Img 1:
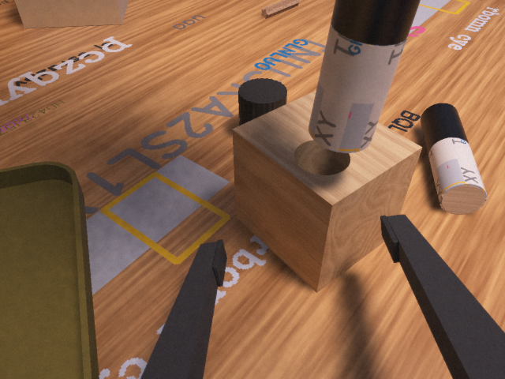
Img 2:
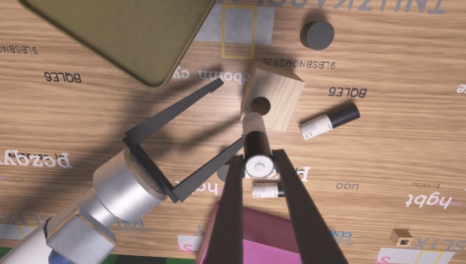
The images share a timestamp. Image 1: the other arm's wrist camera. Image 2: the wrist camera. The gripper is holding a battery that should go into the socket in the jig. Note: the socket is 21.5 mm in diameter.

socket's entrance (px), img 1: (322,156)
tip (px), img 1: (339,133)
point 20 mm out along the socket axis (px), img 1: (328,112)
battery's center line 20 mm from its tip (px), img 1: (354,79)
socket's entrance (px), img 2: (260,106)
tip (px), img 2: (252,121)
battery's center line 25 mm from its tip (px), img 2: (254,134)
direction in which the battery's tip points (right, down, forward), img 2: [0.01, -0.50, 0.87]
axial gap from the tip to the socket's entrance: 19.9 mm
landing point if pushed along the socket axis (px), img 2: (251,114)
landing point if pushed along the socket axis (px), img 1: (332,178)

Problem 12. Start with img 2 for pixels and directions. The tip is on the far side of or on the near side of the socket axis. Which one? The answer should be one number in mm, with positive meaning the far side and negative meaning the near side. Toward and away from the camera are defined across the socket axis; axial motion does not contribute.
7.0

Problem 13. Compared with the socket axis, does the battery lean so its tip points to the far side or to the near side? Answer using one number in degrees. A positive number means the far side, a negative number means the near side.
-5

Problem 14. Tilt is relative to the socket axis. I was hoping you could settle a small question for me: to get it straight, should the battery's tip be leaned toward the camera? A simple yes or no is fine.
No

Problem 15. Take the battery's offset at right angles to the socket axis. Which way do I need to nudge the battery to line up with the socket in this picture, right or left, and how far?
Right, 10.2 mm

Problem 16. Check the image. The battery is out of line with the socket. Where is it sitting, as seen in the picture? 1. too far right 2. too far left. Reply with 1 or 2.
2
